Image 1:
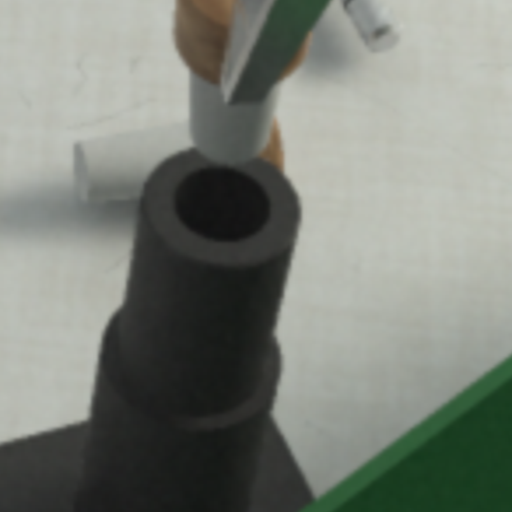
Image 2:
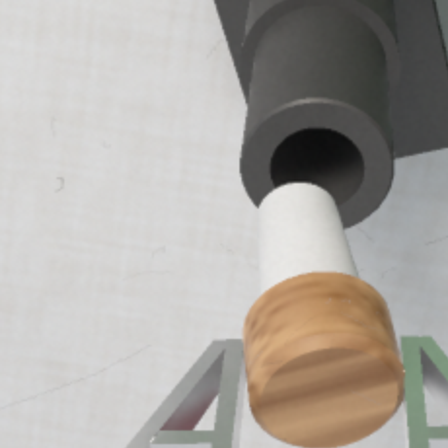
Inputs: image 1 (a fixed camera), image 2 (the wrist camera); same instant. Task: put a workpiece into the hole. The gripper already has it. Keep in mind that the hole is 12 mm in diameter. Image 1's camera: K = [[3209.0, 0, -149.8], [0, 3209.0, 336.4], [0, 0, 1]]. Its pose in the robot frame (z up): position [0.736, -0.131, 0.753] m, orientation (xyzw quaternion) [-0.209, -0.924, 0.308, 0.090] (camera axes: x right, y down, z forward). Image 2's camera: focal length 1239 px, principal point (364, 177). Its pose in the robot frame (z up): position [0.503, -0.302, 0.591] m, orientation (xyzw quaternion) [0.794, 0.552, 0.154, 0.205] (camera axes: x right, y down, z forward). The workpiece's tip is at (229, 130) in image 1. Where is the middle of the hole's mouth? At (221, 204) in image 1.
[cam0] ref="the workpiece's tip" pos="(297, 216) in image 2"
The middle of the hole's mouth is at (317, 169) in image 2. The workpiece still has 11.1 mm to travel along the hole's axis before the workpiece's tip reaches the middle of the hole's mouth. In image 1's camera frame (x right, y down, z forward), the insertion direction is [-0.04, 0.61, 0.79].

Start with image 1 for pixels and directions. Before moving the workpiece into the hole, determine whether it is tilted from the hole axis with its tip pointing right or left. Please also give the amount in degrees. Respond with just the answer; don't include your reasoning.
right, 2°
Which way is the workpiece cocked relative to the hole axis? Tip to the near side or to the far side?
far side
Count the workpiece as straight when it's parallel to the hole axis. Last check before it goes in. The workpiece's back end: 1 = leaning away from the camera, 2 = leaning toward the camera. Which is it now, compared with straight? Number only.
2
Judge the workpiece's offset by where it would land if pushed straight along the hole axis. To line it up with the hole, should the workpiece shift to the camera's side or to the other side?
the camera's side
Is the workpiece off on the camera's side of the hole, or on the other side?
the other side
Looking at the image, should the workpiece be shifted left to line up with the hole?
No
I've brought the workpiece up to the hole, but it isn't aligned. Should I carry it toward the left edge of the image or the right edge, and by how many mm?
The right edge, 0.8 mm
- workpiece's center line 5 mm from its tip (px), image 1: (232, 107)
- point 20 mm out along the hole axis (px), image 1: (243, 94)
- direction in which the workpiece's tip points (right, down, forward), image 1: [0.04, 0.49, 0.87]
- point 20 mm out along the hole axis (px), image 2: (314, 256)
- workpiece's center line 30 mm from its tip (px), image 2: (328, 395)
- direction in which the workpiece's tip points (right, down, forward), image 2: [-0.15, -0.56, 0.81]
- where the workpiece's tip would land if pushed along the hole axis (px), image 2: (299, 170)
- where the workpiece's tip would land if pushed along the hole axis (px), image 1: (217, 190)
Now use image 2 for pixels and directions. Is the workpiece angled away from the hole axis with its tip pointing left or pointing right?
left
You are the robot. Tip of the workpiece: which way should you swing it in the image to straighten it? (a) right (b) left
a
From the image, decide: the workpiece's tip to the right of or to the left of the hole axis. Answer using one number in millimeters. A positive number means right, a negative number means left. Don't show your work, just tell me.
-2.2
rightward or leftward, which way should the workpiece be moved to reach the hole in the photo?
rightward
